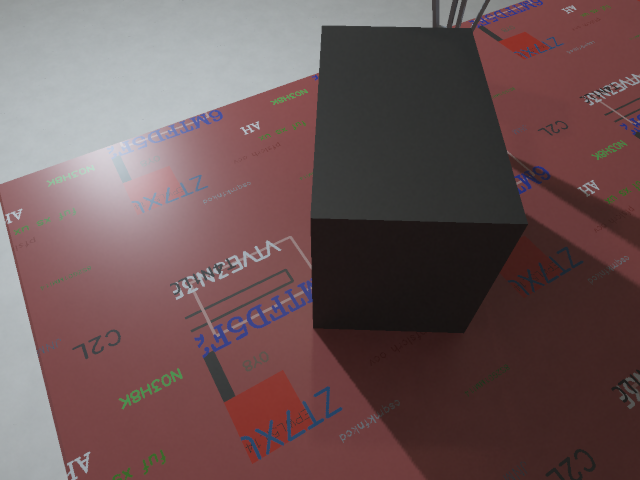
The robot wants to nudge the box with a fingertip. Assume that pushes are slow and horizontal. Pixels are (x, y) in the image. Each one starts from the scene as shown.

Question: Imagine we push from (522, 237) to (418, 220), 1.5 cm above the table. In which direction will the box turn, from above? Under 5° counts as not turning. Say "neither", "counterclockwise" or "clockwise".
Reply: neither

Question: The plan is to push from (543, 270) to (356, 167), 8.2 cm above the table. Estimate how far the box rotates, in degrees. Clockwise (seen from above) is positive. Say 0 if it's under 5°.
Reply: 22

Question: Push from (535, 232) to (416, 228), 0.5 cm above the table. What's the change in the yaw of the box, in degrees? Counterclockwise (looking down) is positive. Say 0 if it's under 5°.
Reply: 0

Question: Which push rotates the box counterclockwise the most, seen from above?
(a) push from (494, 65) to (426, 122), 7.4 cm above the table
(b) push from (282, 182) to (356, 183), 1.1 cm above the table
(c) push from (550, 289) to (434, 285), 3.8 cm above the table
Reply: (a)
